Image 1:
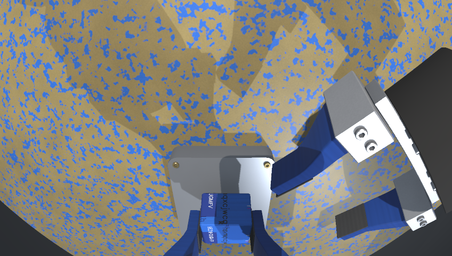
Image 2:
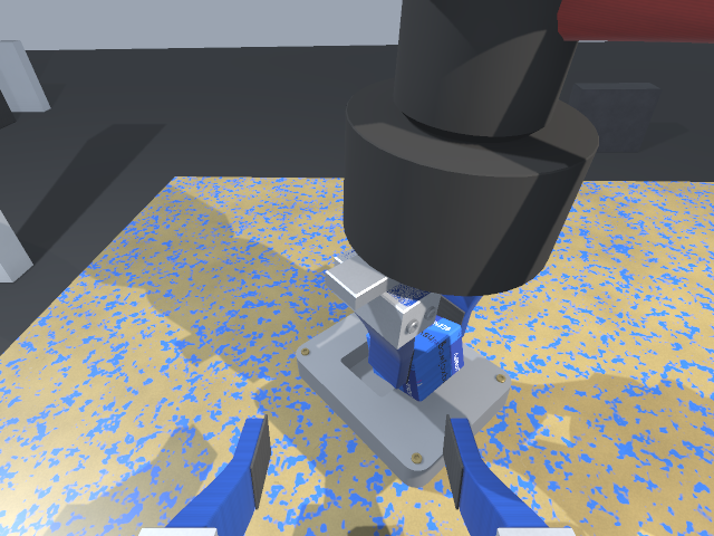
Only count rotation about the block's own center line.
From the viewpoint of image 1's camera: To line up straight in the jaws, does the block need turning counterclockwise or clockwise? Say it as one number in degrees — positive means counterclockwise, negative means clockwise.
0.0
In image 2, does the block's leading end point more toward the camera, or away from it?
Away
